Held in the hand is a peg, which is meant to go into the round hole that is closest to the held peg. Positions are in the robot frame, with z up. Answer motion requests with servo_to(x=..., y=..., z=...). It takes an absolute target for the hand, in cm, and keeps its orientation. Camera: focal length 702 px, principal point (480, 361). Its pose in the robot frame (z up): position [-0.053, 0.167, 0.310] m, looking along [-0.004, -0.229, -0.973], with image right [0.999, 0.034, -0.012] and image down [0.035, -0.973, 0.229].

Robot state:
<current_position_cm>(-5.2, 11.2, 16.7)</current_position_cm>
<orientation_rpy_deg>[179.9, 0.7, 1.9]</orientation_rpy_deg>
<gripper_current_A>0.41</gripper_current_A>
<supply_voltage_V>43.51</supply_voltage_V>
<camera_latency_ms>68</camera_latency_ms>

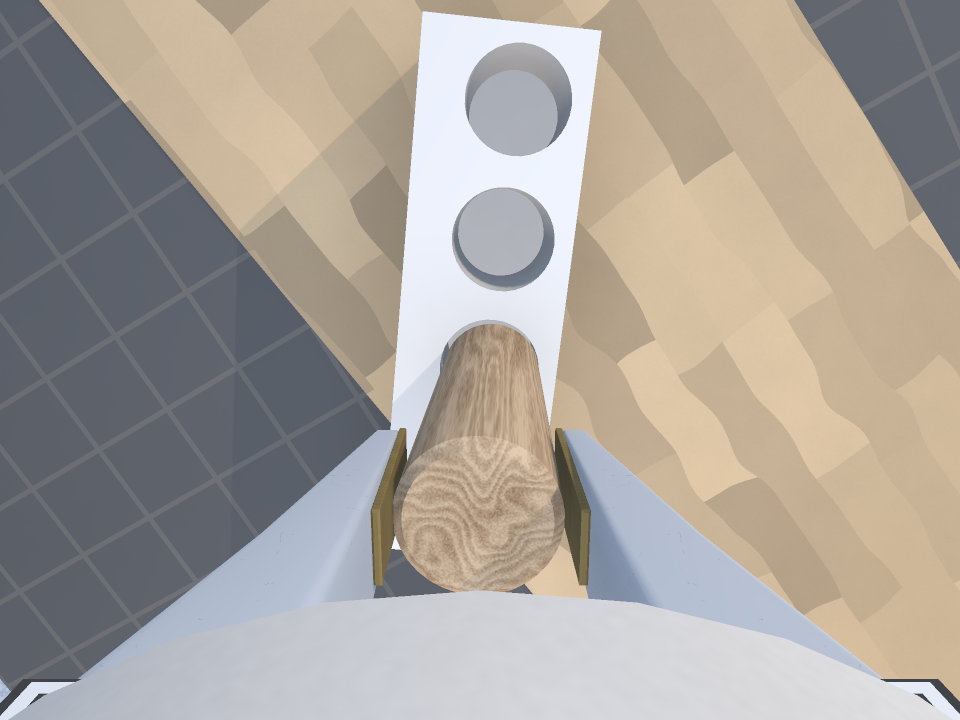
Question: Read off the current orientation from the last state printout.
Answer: [179.9, 0.7, 1.9]
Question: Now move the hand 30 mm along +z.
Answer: servo_to(x=-5.2, y=11.2, z=19.7)
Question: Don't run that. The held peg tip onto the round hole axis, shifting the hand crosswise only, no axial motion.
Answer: servo_to(x=-5.3, y=11.2, z=16.7)
